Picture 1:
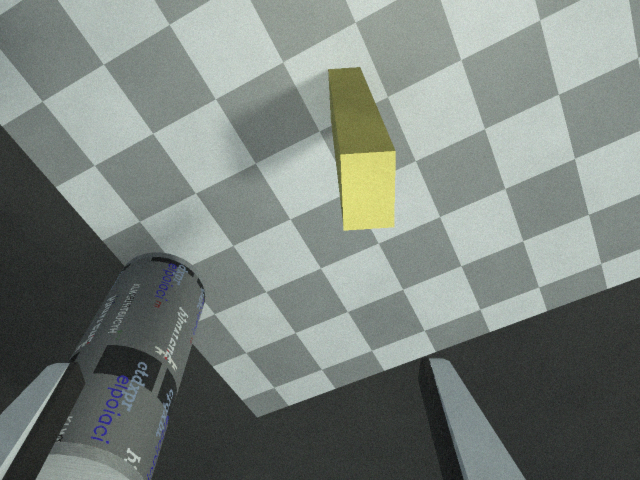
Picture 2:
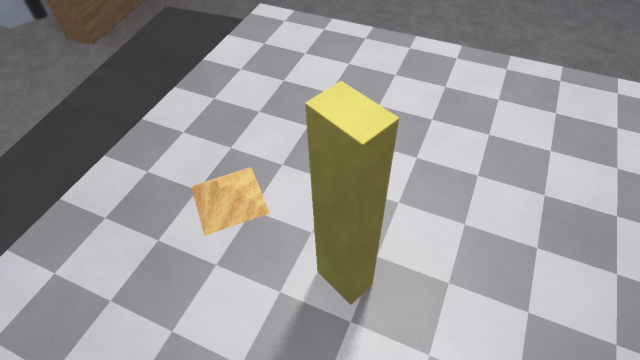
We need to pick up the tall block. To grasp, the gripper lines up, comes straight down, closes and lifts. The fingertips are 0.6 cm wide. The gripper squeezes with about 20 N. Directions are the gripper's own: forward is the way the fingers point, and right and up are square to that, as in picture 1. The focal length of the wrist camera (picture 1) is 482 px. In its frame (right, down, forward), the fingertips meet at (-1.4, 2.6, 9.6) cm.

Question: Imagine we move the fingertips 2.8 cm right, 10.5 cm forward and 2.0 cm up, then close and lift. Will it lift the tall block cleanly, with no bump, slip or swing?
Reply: Yes.
